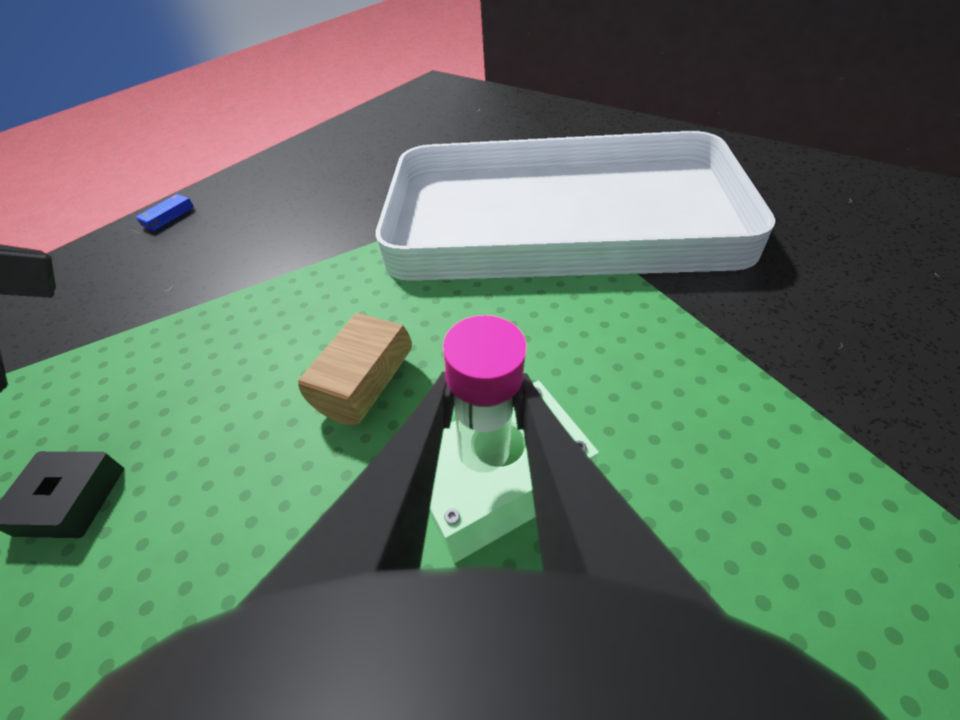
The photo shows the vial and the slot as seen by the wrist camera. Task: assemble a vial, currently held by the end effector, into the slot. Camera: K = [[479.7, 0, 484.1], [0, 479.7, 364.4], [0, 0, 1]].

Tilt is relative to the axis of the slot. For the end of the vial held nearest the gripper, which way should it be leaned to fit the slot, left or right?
left

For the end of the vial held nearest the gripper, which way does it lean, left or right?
right

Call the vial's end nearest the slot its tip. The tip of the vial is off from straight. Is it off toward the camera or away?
away

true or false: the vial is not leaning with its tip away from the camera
false

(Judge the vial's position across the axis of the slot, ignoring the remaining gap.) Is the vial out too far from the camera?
No

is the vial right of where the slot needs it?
no

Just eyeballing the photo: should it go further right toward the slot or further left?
It should go further right.
